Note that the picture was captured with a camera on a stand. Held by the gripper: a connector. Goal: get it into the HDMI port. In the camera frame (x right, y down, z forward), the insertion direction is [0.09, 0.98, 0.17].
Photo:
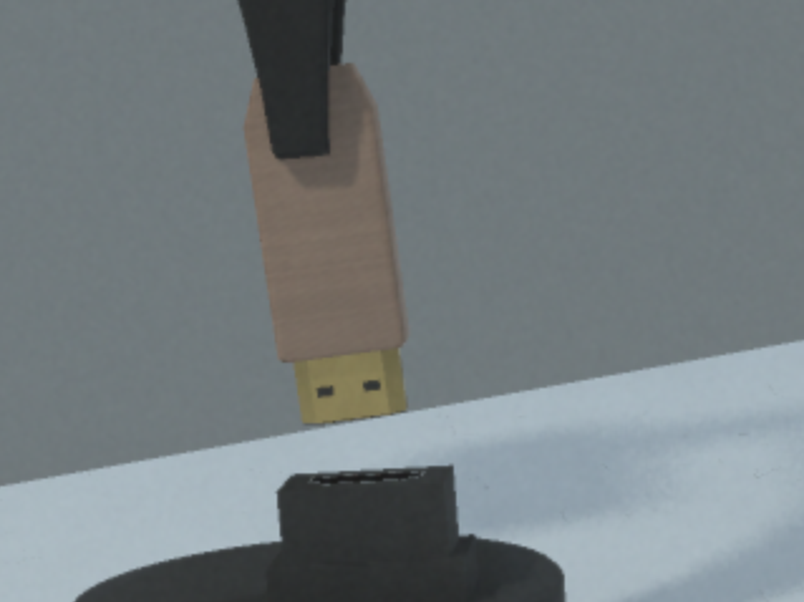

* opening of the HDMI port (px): (365, 478)
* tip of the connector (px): (354, 417)
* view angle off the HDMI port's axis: 80°
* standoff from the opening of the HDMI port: 8.0 mm
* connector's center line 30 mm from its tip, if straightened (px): (335, 192)
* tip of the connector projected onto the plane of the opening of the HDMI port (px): (359, 476)
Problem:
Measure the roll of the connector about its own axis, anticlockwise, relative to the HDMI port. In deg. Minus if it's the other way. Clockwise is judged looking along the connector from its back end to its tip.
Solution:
3
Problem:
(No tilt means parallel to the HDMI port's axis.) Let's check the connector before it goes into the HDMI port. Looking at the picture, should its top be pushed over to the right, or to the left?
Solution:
Right
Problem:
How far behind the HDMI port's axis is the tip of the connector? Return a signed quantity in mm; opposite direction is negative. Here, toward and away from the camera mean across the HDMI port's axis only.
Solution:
1.5
